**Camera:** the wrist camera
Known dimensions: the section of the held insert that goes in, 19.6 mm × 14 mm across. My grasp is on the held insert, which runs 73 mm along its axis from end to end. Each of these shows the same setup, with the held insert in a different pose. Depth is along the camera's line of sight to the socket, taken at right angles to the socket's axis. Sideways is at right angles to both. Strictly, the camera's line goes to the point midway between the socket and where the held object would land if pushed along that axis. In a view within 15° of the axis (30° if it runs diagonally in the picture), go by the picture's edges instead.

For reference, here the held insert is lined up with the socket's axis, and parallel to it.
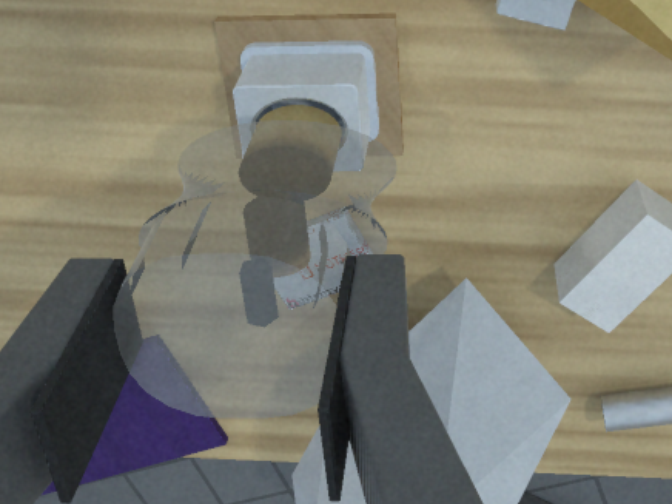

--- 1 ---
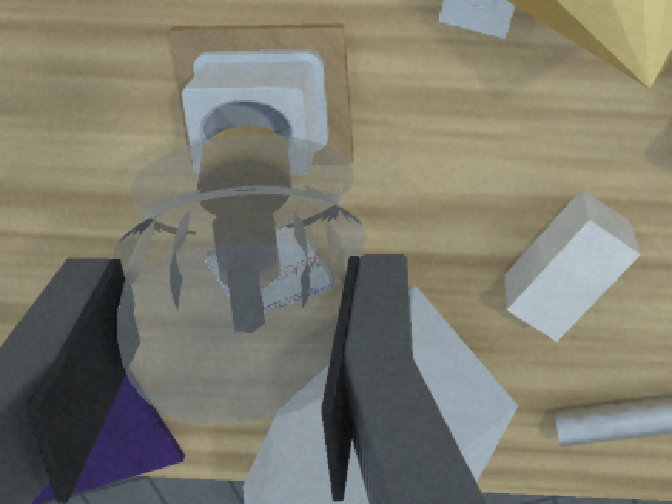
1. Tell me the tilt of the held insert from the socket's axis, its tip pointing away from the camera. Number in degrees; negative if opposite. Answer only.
6
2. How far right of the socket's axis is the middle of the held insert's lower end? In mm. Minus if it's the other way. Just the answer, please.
1.8
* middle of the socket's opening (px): x=246, y=132
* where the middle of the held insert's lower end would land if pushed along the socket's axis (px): x=252, y=139
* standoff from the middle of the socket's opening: 7.2 mm

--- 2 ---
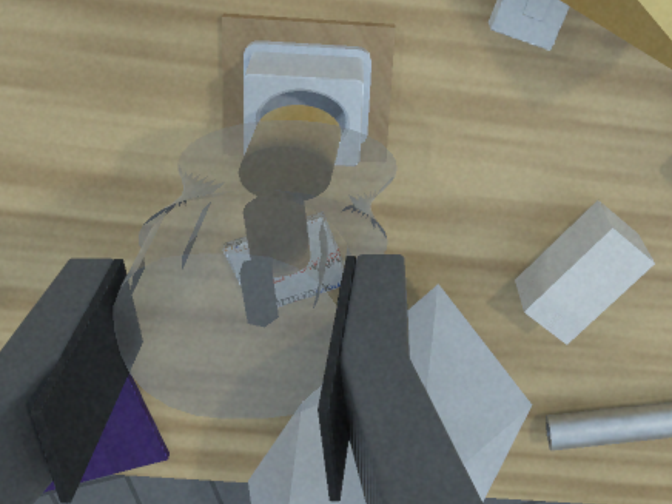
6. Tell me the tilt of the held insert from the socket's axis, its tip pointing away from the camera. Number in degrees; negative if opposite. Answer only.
-7
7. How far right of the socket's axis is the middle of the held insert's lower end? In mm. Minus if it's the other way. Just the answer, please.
-0.5
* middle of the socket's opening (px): x=302, y=121
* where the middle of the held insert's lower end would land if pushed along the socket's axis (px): x=301, y=114
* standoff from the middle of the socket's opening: 10.4 mm
